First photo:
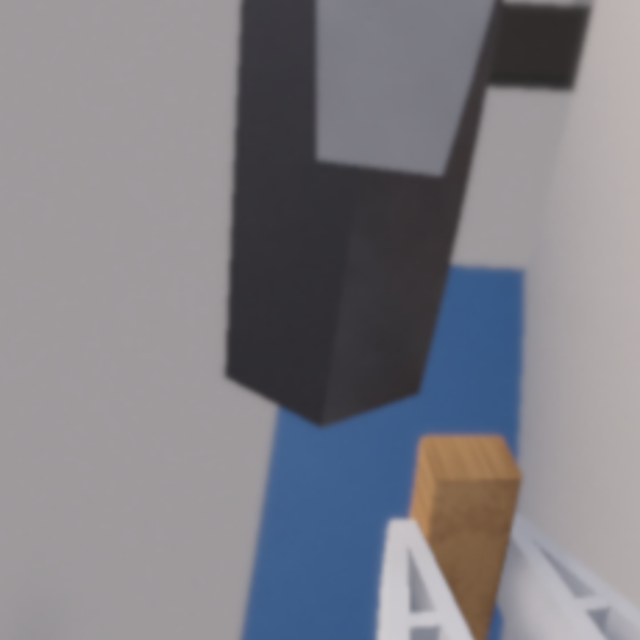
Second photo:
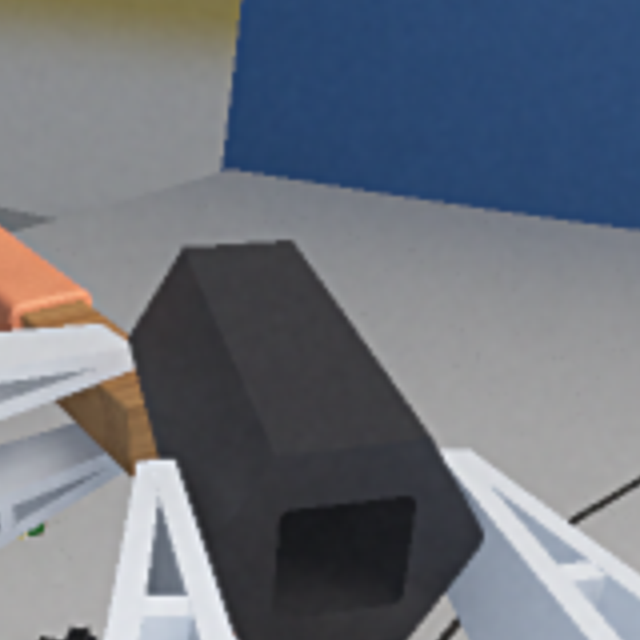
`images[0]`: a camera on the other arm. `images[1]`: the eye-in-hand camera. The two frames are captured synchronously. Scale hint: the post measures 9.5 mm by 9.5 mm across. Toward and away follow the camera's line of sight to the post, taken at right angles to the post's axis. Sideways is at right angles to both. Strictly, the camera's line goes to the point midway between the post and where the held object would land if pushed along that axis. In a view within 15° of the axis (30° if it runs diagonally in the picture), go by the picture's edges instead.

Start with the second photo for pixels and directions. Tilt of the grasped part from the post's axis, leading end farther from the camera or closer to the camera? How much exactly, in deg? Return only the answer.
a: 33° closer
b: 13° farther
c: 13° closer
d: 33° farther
b
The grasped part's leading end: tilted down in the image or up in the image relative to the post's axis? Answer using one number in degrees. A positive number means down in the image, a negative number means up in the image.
-16
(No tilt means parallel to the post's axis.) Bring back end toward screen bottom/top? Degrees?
Toward screen top, 16°
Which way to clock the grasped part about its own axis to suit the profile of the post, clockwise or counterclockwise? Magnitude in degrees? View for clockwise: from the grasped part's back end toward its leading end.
counterclockwise, 3°
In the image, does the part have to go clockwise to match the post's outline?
No.
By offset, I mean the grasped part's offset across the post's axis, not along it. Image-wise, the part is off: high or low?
High
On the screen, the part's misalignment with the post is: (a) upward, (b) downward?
(a) upward
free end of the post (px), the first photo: (470, 456)
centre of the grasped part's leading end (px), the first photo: (323, 351)
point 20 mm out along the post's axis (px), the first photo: (494, 276)
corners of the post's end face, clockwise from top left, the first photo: (419, 436), (501, 435), (524, 477), (434, 480)
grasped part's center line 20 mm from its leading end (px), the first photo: (345, 181)
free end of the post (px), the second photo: (167, 434)
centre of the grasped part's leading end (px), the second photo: (235, 330)
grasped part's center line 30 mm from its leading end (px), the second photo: (309, 487)
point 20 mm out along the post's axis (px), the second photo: (262, 513)
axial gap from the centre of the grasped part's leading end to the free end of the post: 11 mm
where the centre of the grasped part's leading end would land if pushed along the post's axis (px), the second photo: (184, 298)
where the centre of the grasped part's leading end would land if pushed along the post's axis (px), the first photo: (316, 443)
